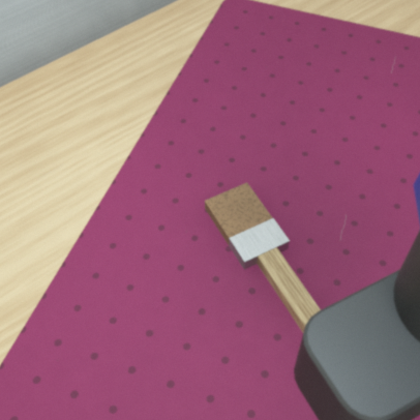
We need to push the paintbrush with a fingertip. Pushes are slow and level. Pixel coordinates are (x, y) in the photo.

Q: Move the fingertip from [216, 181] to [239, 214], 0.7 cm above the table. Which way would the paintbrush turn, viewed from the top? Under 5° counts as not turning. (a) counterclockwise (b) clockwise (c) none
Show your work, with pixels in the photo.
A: In the photo, it goes mostly down.
The center of mass is at [272, 263].
The push's line passes through the center of mass.
Pushing down, through the center of mass, slides it with almost no turn.
Answer: c
